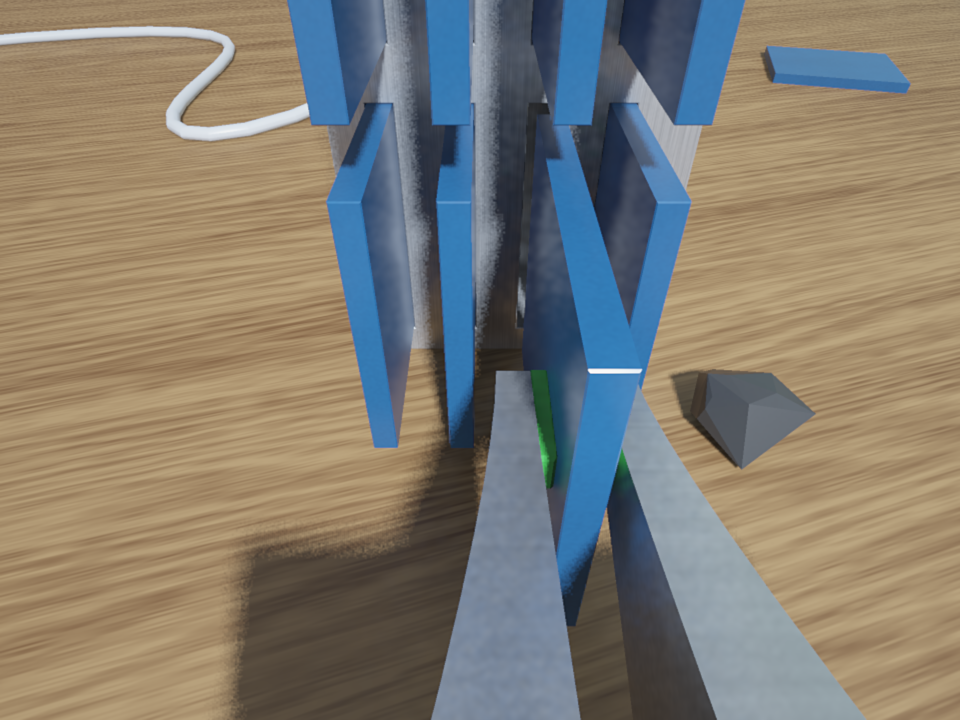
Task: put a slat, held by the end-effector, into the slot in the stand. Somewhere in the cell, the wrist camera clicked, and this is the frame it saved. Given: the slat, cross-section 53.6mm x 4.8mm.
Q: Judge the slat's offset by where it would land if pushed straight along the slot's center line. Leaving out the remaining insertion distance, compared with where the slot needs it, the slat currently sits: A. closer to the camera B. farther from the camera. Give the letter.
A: A
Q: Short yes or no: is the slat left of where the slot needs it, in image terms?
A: No
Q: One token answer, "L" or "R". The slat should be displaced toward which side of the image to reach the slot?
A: L
